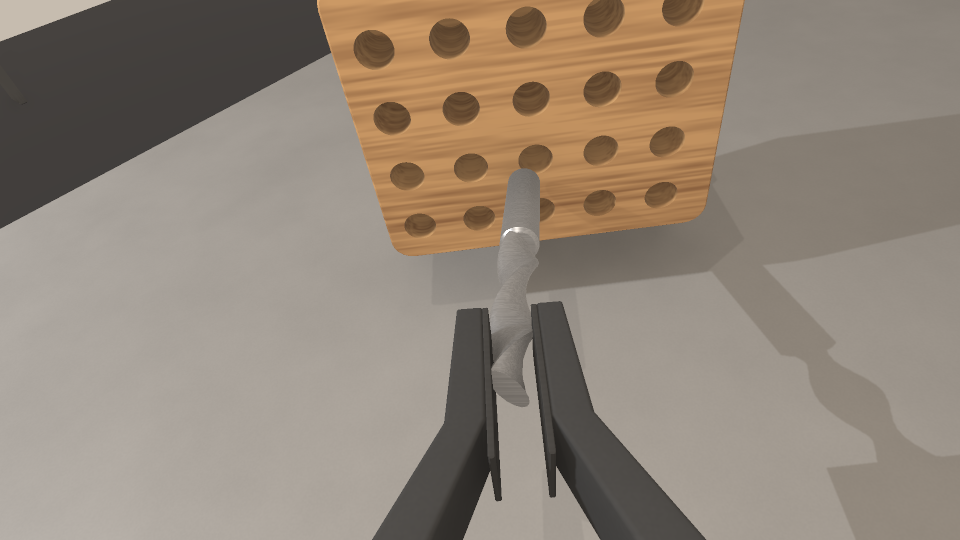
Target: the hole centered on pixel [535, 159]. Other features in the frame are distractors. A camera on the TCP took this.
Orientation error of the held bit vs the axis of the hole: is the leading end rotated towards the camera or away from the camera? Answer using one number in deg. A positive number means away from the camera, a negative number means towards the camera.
13.9
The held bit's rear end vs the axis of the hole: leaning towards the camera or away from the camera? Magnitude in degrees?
Towards, 13.9 deg
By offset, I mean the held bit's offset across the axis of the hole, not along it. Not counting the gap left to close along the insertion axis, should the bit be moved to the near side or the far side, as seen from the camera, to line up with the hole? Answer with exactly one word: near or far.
near
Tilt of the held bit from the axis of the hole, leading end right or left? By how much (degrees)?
Right, 5.0 deg
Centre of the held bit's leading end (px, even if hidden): (524,182)
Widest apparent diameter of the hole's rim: 35 px
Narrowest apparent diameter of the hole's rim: 29 px
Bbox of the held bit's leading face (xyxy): [511, 170, 536, 194]
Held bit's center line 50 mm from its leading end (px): (518,260)
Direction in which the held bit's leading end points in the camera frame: [0.10, -0.51, 0.85]
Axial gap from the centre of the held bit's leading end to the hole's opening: 2.5 mm
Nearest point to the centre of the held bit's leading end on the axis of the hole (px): (536,164)
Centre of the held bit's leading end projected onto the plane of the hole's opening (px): (523,177)
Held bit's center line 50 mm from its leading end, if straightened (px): (543,295)
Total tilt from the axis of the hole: 14.7 deg
